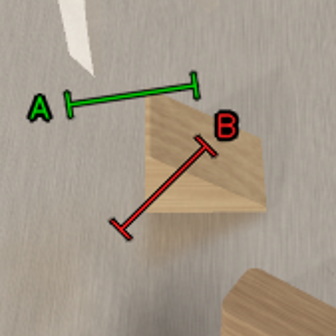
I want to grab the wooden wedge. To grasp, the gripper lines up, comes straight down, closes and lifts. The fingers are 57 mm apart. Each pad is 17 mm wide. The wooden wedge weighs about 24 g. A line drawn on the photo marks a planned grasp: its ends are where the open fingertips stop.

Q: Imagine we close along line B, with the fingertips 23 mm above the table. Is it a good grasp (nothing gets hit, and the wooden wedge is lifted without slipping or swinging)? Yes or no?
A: No
